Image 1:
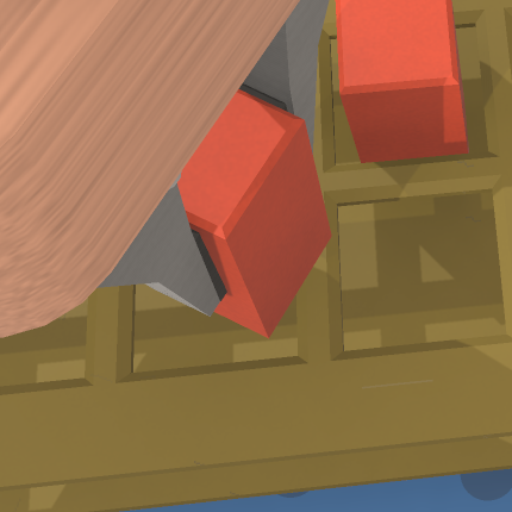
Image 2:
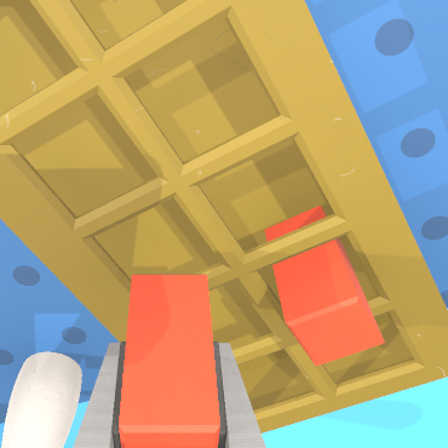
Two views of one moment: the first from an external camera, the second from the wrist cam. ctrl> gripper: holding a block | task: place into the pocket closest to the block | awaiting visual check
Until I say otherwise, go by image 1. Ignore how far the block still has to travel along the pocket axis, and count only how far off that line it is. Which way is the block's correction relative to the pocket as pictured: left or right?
Left

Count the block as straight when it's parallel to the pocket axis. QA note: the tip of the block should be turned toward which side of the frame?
Right

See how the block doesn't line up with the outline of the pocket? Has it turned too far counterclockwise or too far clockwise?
clockwise

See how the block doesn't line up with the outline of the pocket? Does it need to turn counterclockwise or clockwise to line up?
counterclockwise
